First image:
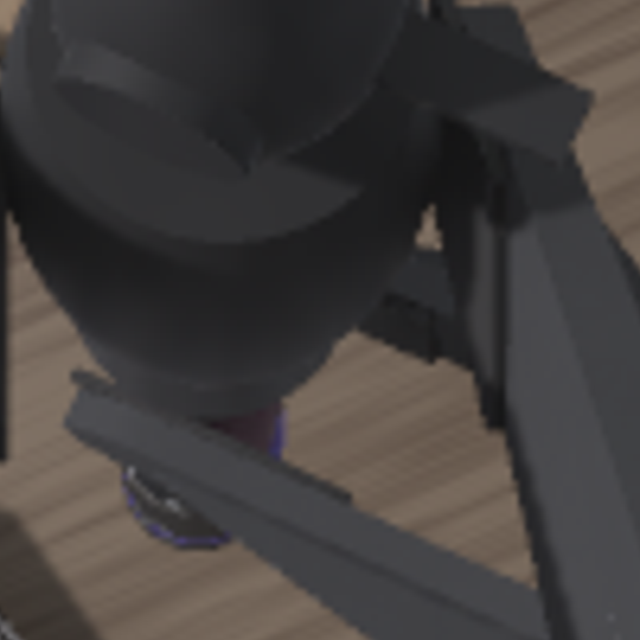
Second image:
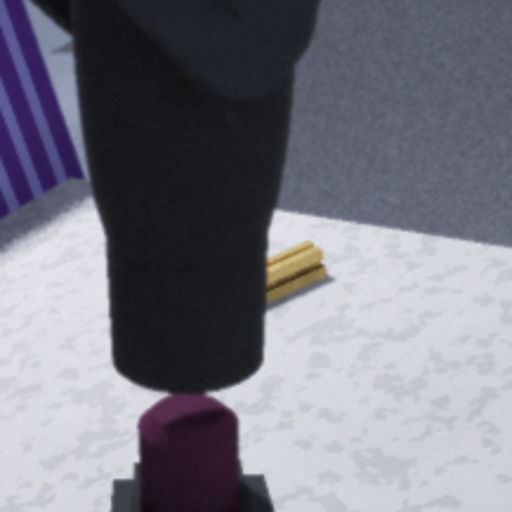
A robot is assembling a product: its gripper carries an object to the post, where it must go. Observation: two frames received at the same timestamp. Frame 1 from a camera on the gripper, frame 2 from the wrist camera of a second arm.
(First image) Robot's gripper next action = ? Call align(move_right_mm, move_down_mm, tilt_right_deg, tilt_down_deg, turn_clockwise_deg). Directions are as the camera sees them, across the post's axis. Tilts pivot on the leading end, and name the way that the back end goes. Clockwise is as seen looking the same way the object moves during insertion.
align(0.0, 0.0, 0, 0, 0)
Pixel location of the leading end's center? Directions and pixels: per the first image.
(210, 276)
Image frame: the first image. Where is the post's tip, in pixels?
(209, 296)
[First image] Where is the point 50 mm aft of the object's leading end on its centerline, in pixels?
(222, 89)
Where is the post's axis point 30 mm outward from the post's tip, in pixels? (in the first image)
(214, 206)
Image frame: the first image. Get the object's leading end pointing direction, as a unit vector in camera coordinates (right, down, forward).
[0.00, 0.23, 0.97]
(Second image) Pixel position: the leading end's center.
(187, 358)
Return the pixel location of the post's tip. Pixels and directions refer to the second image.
(188, 410)
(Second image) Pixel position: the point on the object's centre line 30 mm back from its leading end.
(185, 115)
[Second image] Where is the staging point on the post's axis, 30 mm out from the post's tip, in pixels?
(185, 184)
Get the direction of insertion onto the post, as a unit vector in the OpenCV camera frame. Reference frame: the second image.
[0.02, 0.81, 0.58]
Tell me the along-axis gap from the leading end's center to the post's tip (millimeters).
7.7 mm
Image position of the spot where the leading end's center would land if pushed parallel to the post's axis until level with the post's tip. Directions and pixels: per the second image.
(188, 410)
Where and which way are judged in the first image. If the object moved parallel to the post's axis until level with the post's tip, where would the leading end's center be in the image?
(209, 296)
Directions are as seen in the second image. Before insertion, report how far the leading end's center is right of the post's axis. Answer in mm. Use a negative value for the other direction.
0.0
